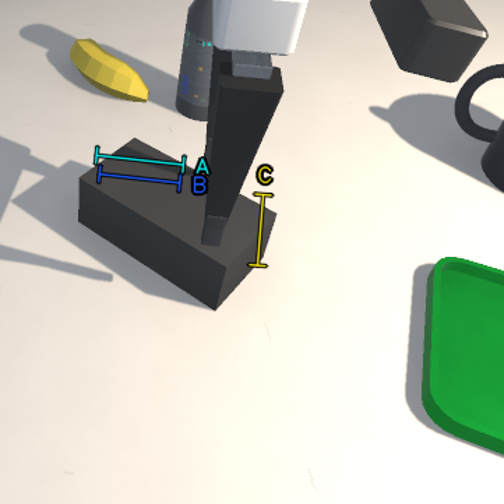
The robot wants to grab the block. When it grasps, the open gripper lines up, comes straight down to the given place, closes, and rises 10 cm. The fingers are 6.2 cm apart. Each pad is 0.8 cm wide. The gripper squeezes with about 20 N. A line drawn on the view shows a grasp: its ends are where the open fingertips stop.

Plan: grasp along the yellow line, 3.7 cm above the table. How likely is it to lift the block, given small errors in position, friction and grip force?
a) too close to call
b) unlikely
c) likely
b
